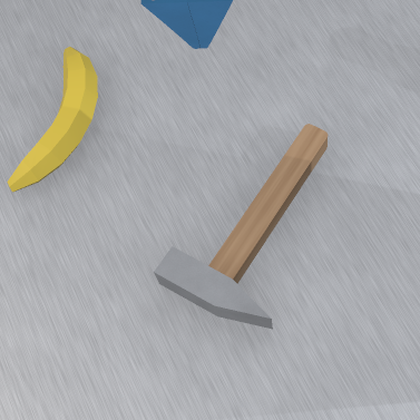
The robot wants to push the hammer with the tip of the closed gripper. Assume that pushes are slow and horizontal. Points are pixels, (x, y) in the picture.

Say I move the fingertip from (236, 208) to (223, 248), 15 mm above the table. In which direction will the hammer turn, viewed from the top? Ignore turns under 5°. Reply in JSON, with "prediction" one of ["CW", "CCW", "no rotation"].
{"prediction": "CW"}
